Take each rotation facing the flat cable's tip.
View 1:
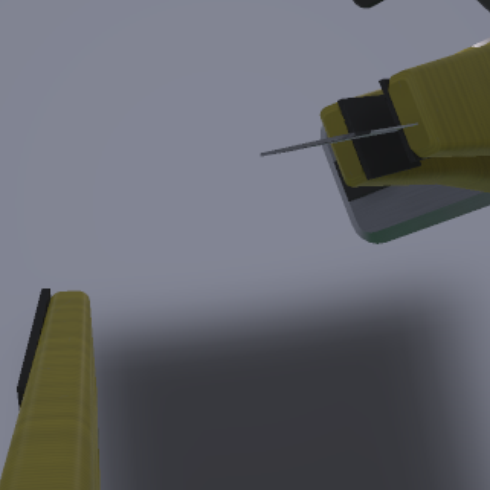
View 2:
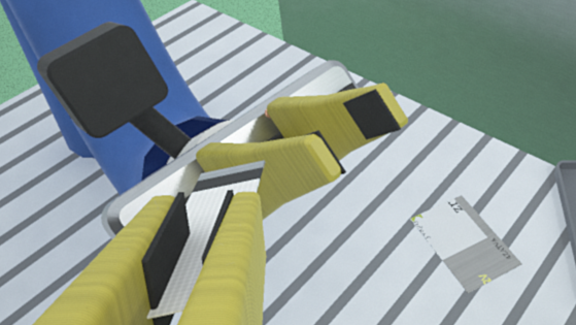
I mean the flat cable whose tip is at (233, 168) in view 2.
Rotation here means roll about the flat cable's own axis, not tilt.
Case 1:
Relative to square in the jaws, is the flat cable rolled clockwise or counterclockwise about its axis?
Clockwise
